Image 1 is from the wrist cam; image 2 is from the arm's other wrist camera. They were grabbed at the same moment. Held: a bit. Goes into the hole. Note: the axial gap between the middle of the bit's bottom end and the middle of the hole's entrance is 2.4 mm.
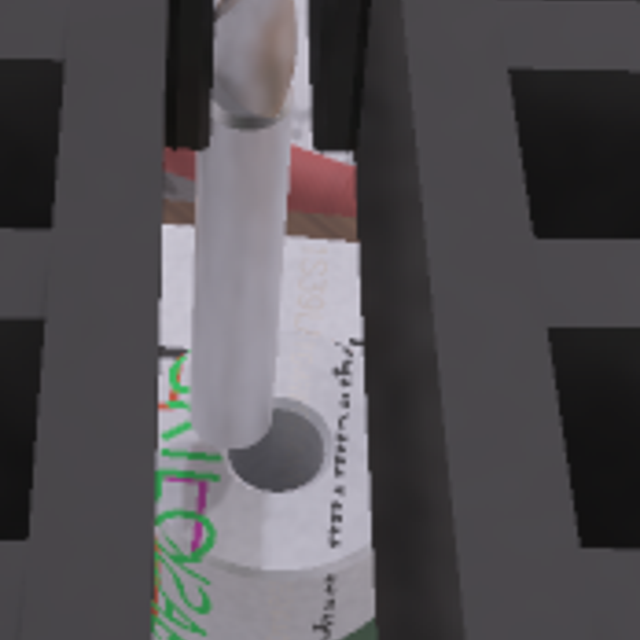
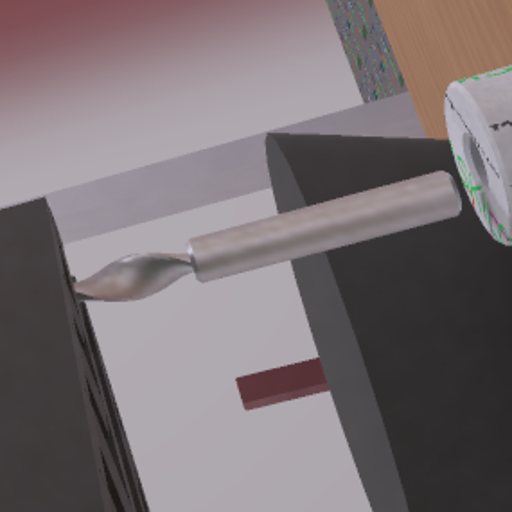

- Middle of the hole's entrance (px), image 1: [276, 444]
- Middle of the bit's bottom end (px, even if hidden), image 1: [230, 418]
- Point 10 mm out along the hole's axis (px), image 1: [283, 334]
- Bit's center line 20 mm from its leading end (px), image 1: [242, 181]
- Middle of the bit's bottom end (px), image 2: [454, 191]
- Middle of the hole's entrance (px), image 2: [475, 164]
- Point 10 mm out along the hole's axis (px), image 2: [373, 191]
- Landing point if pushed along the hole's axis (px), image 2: [478, 185]
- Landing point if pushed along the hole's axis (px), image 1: [229, 443]
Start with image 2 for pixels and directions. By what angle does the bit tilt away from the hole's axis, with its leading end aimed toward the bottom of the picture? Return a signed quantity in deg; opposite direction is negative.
0.0
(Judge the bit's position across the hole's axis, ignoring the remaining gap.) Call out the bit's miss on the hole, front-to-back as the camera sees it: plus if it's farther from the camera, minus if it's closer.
+1.7 mm
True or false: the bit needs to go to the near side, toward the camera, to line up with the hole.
True
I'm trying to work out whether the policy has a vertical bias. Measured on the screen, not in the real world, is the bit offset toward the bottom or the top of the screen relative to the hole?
Bottom
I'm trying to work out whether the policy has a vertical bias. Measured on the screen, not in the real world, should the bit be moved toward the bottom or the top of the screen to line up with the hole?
Top
